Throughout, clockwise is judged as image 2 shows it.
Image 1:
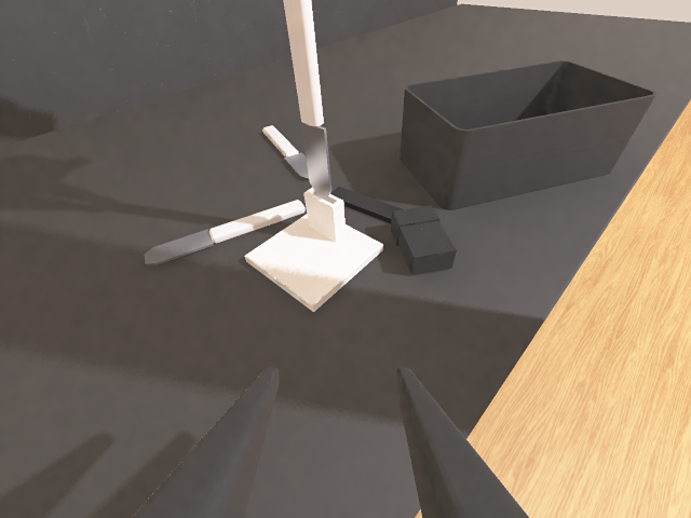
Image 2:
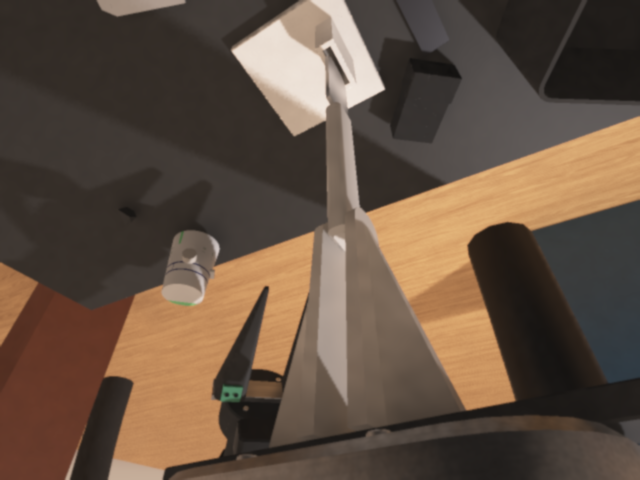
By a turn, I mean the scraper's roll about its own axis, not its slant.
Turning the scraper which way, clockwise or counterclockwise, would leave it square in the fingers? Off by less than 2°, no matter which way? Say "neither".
Counterclockwise
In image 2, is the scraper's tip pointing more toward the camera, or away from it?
Away
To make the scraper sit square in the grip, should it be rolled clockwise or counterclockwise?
Counterclockwise
